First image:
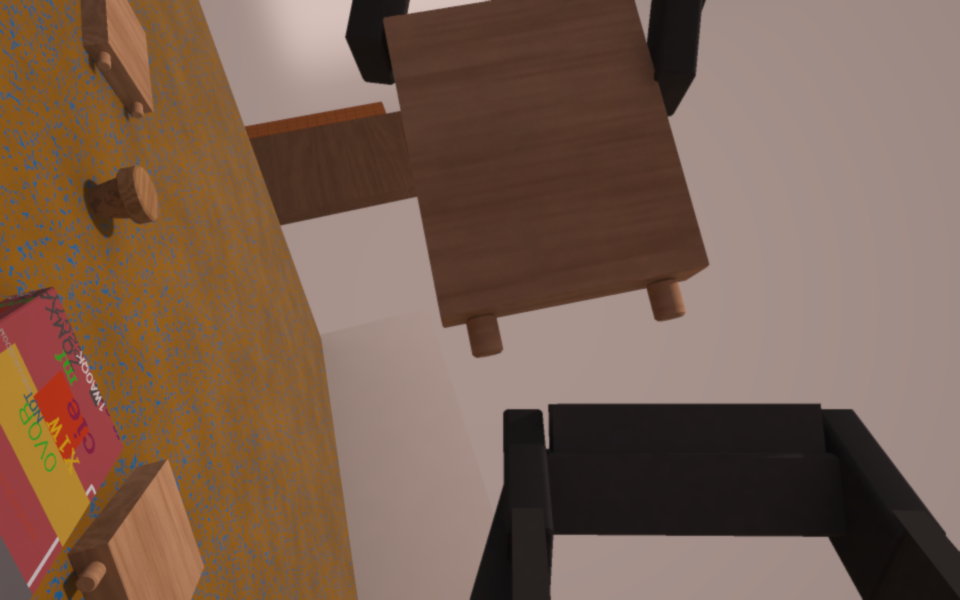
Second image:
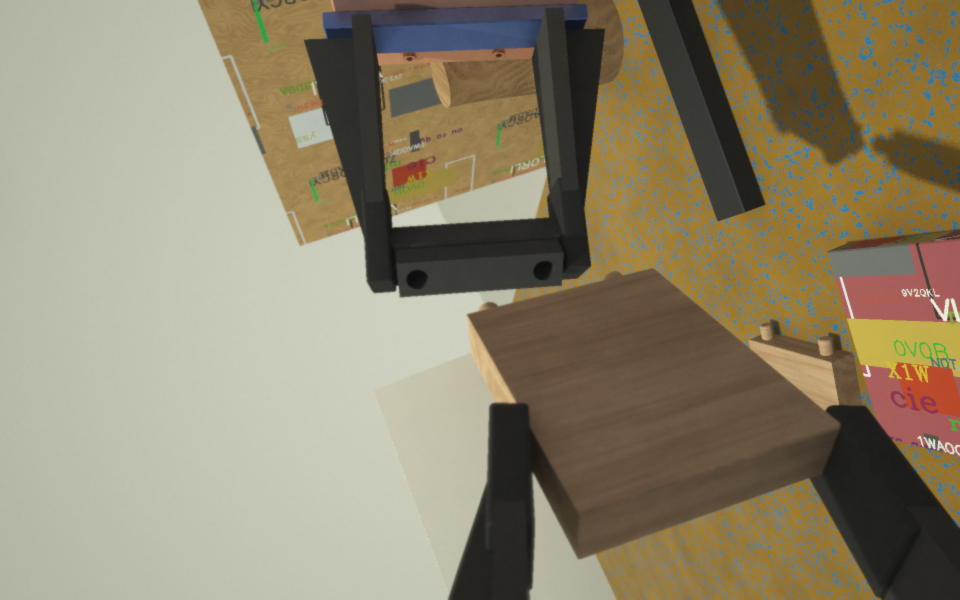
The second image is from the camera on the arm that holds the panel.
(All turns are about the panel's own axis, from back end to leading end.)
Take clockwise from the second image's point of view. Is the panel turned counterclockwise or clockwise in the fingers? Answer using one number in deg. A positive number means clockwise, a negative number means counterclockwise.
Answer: -3.7

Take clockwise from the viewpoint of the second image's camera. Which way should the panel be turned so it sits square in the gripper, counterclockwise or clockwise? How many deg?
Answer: clockwise, 3.7°
